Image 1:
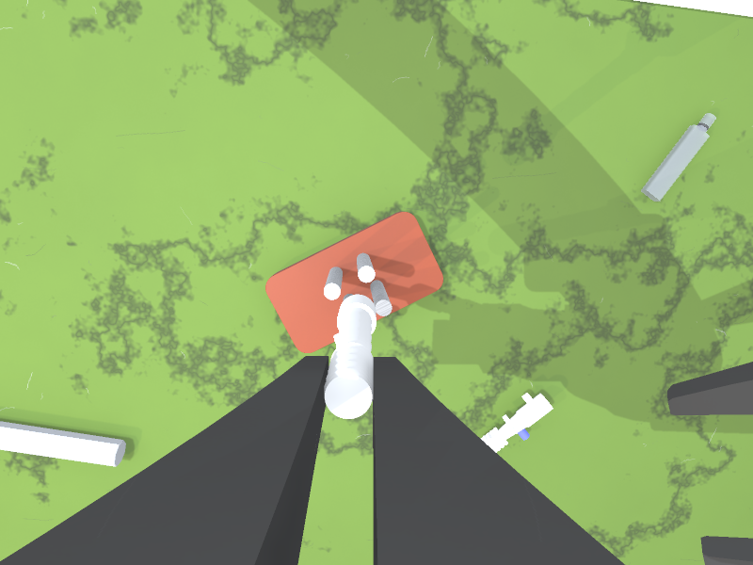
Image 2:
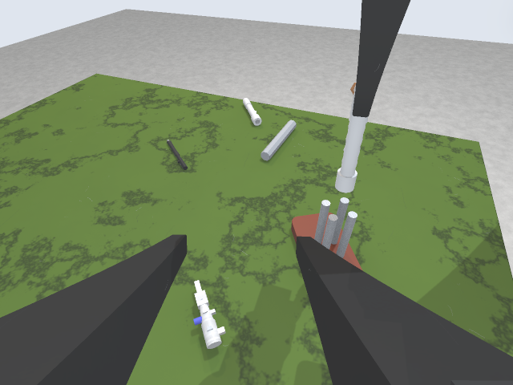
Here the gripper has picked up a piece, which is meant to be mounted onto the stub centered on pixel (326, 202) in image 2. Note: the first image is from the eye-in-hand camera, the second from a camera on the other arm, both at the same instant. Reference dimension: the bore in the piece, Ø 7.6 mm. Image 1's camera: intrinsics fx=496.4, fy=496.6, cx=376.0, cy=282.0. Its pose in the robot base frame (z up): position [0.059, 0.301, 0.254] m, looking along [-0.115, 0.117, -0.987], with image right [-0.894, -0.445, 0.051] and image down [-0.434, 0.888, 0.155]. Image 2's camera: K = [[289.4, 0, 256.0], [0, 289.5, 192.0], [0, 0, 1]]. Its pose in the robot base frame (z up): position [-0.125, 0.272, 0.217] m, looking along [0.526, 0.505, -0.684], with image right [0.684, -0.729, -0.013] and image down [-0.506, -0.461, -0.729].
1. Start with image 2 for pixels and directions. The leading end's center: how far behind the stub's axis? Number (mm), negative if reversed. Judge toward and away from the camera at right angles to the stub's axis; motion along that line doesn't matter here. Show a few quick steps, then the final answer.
Image 2: leading end at (344, 187), stub at (326, 202)
Image 1: leading end at (357, 312), stub at (349, 325)
Let g be the gap along the axis, d the offset away from image 2's camera, and s the offset to the right in image 2
s ≈ 10.9 mm
In image 2 it looks 14.7 mm out along the axis: 0.72 g + 0.69 d - 0.02 s = 14.7
In image 1 it looks 3.1 mm across the axis (right is positive): -1.0 d + 0.04 s = 3.1
Solving: g = 23.3 mm, d = -2.7 mm
Answer: -2.7

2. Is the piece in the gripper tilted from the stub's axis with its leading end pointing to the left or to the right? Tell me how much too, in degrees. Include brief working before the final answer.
Leading end at (344, 187)
50 mm back along its center line: (356, 127)
If it were straight, that would be at (359, 129)
The difference has a component of 3.2 px to the left
At about 1.61 px/mm, that's 3.2 / 1.61 = 2.0 mm
Its back end leans asin(2.0 / 50) = 2° that way, so its leading end points to the right
Answer: 2° right

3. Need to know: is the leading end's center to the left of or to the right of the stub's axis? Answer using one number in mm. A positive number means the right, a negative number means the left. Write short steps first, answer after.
Leading end at (344, 187), stub at (326, 202)
Gap along the axis ≈ 23.3 mm
Pushed straight on, it lands at (338, 208)
Its miss has a component of 13.6 px to the right
Scale that way ≈ 1.25 px/mm
Offset = 13.6 / 1.25 = 10.9 mm
Answer: 10.9

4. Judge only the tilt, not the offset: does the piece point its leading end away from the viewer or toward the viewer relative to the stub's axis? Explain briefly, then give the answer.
If it were straight, the piece would be seen about 50° from end-on
It's seen about 52° from end-on
Its back end leans 52 - 50 = 2° away from the viewer, so its leading end points toward the viewer
Answer: Toward
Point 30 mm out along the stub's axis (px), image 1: (349, 344)
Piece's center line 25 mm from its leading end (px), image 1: (355, 331)
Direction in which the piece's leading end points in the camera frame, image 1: [-0.01, -0.19, 0.98]
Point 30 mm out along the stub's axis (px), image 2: (332, 175)
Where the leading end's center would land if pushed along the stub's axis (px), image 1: (356, 300)
